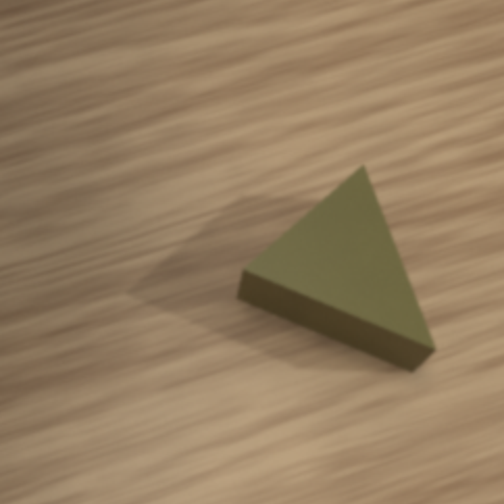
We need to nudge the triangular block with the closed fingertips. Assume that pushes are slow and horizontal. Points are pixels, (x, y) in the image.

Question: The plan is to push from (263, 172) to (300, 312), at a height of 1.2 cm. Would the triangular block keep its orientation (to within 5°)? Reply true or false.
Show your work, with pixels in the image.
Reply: In the image, it goes mostly down.
The center of mass is at (339, 274).
The push's line passes left of the center of mass.
Pushing down, left of the center of mass, turns it counterclockwise.
Answer: false
